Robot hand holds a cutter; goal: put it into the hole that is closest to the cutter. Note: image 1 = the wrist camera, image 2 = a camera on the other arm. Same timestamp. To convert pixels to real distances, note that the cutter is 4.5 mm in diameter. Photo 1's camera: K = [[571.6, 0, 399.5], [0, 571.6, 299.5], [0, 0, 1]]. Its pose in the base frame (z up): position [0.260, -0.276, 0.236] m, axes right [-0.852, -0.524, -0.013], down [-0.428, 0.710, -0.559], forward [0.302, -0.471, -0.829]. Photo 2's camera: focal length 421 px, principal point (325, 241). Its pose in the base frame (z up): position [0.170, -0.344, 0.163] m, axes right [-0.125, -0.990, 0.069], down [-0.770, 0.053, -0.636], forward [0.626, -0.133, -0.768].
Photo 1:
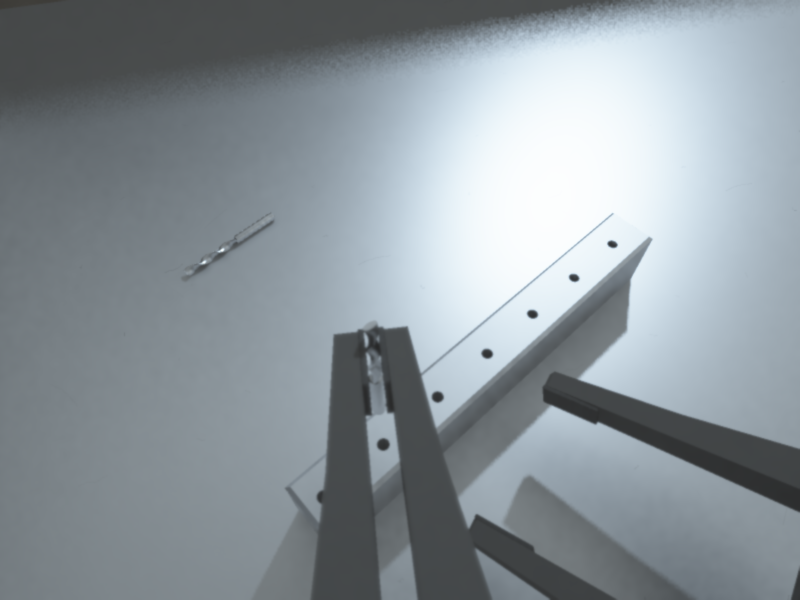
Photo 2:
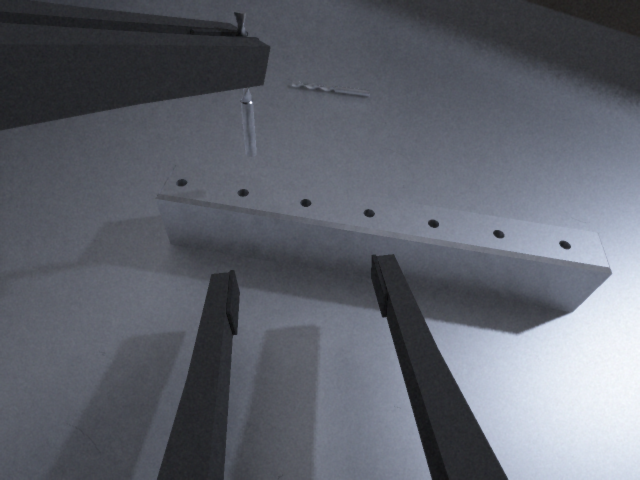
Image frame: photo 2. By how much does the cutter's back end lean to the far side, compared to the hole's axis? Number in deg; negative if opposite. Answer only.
0
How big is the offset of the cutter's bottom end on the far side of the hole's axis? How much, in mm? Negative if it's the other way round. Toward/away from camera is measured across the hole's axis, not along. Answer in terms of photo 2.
3.7
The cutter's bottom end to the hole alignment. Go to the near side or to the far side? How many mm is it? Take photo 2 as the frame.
3.7 mm to the near side
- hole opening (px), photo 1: (383, 444)
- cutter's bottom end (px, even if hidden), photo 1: (379, 409)
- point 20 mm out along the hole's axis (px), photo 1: (381, 423)
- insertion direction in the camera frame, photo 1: [0.01, 0.56, 0.83]
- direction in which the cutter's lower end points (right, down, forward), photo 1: [0.01, 0.56, 0.83]
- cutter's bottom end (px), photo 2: (251, 154)
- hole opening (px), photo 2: (243, 192)
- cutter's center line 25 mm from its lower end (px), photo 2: (246, 100)
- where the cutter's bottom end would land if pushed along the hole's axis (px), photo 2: (253, 186)
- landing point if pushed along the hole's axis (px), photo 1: (381, 428)
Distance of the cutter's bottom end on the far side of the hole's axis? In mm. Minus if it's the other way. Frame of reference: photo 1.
6.1
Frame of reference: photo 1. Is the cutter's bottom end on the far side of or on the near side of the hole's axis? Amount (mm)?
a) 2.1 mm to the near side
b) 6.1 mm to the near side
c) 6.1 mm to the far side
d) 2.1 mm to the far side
c
